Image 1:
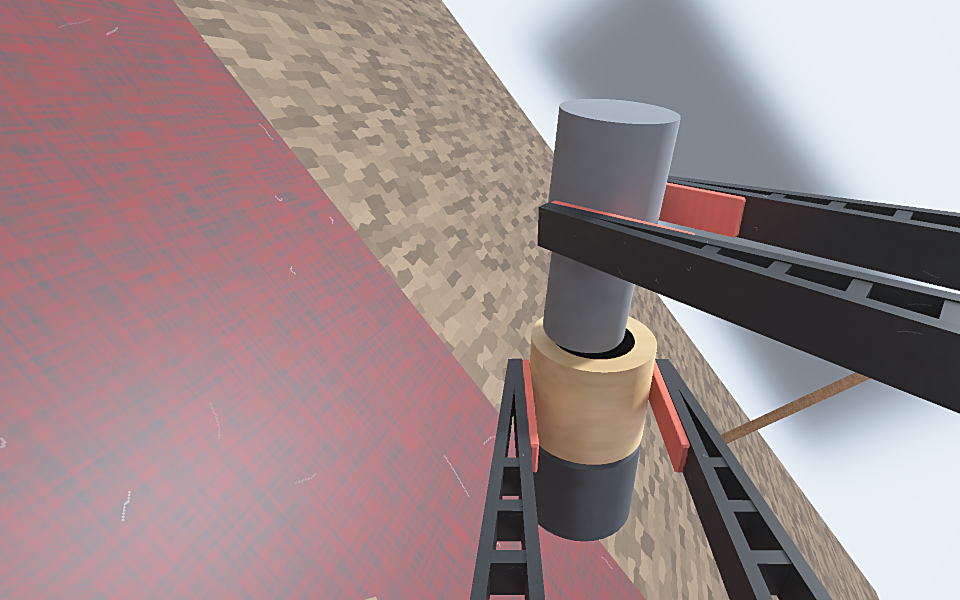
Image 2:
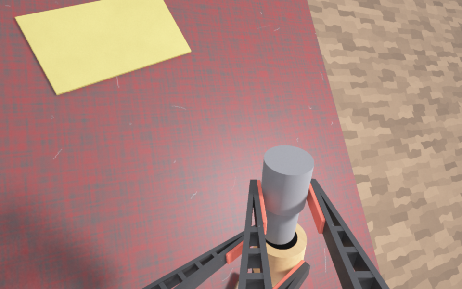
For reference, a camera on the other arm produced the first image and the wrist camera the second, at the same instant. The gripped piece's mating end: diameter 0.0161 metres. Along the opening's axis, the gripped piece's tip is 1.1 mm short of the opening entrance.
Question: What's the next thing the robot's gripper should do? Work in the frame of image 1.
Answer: Tilt the gripped piece's back end 3° left, pivoting on its tip. Shift the gripped piece 2.1 mm right. Then slide it straight in.
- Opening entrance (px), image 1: (593, 336)
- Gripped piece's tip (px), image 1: (582, 331)
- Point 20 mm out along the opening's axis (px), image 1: (602, 243)
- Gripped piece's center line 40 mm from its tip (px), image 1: (616, 127)
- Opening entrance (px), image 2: (280, 235)
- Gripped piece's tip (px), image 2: (277, 230)
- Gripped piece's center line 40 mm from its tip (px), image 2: (287, 164)
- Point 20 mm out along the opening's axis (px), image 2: (284, 203)
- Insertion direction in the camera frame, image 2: [0.00, 0.86, 0.51]
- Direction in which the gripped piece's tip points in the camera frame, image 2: [-0.01, 0.83, 0.56]
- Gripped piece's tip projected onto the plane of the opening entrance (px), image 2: (277, 232)
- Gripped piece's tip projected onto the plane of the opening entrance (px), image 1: (582, 336)
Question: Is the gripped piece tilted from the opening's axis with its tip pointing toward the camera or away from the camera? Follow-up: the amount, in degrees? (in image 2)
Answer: Away, 3°
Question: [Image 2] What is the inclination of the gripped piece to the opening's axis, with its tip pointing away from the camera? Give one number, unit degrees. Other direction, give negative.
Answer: 3
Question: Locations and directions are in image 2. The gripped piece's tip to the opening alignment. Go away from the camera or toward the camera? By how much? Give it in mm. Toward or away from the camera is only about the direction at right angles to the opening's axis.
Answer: Toward, 1.5 mm
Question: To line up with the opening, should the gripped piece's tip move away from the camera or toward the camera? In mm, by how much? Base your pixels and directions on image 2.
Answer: Toward, 1.5 mm
